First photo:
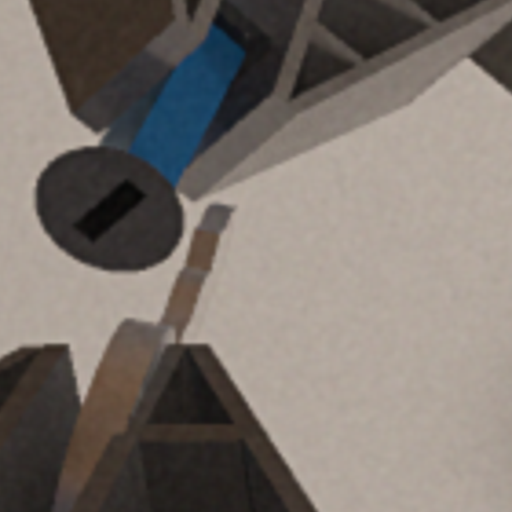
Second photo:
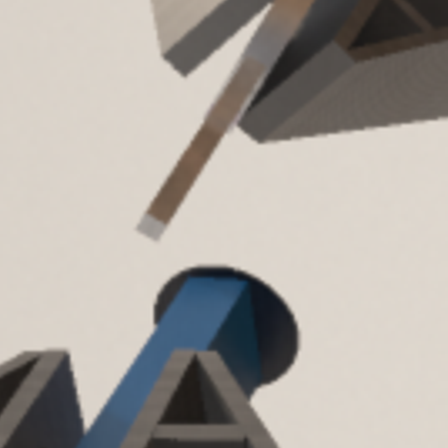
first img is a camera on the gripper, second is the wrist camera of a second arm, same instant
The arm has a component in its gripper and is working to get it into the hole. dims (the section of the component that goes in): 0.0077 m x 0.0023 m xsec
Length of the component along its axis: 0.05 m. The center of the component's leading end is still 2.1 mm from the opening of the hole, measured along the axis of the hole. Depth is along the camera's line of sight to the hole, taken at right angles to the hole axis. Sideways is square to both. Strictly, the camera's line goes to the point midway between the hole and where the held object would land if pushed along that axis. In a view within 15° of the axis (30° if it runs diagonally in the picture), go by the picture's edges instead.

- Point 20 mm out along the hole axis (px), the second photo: [293, 217]
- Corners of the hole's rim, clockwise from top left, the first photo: [71, 225], [126, 177], [148, 195], [93, 242]
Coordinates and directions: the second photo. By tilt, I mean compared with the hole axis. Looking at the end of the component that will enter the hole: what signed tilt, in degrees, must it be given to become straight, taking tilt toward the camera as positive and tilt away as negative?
2°
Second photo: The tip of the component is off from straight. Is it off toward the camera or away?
away
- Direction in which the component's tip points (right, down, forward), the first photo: [0.00, -0.50, 0.87]
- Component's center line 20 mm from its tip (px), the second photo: [223, 114]
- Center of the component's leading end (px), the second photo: [151, 227]
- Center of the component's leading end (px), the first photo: [222, 215]
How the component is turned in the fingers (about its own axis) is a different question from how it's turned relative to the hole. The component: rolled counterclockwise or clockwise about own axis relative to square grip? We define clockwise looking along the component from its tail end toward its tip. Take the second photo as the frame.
Clockwise
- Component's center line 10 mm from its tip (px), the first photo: [197, 276]
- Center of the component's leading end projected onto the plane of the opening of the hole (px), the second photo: [142, 239]
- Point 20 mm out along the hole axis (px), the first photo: [34, 343]
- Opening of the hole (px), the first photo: [109, 210]
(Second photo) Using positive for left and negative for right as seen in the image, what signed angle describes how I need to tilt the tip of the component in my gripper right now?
2°
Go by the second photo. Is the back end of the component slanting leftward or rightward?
It slants leftward.
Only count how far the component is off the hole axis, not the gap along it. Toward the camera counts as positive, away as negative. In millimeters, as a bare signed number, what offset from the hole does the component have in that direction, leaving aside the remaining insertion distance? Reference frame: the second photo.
3.7
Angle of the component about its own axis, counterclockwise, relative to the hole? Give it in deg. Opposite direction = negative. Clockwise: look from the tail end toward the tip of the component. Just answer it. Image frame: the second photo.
34
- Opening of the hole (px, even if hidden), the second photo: [226, 328]
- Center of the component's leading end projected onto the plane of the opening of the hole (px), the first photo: [228, 202]
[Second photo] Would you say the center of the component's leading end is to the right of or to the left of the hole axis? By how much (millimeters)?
Left, 10.5 mm
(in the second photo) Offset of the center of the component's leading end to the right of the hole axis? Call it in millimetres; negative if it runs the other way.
-10.5
